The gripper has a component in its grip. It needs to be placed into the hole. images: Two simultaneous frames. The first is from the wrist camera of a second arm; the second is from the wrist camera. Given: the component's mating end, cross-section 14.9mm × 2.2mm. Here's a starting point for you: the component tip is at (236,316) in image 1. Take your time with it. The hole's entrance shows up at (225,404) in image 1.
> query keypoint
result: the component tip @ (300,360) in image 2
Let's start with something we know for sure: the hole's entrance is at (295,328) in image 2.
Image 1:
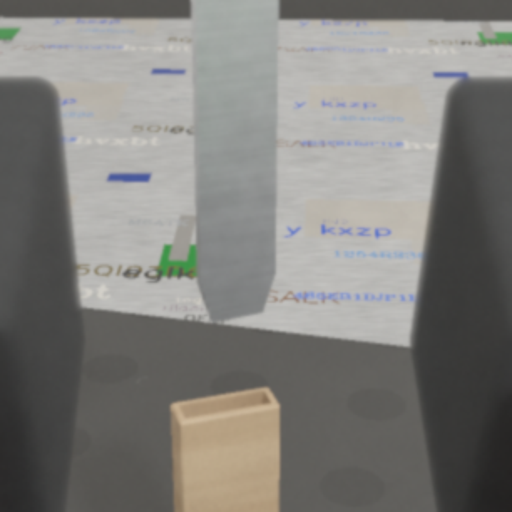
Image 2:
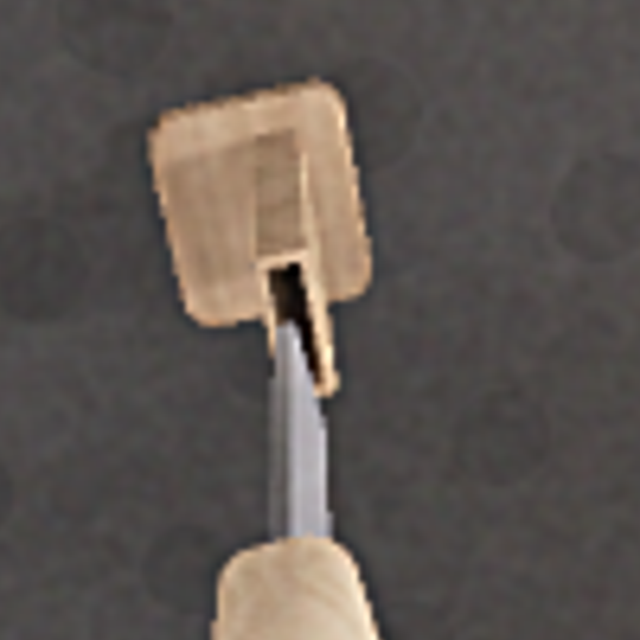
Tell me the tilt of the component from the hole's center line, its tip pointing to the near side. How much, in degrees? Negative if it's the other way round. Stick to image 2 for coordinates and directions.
0
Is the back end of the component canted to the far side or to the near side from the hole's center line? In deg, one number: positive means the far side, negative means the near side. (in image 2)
0
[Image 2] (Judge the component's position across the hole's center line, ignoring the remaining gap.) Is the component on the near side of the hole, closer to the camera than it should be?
Yes
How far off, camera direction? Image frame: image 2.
2.3 mm too close to the camera.
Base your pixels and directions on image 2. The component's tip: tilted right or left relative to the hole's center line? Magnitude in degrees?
Right, 1 degree
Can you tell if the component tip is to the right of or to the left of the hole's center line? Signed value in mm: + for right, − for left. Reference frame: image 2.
0.3
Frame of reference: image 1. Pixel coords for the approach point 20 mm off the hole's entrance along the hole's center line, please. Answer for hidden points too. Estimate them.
(224,314)
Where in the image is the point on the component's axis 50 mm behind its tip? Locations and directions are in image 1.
(235,56)
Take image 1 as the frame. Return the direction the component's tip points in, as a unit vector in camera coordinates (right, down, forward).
[0.01, 0.90, 0.43]
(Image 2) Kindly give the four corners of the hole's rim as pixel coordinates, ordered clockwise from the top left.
(265,268), (301,261), (325,385), (290,392)
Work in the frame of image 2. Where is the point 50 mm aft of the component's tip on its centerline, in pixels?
(300,517)
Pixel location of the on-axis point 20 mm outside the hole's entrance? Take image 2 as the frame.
(299,379)
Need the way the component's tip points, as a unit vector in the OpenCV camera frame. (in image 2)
[0.00, -0.55, 0.84]
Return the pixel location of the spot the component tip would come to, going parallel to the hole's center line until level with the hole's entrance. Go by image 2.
(297,311)
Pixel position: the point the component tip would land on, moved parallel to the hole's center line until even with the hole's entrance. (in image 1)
(237,404)
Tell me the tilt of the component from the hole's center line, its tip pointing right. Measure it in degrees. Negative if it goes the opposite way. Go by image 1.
0
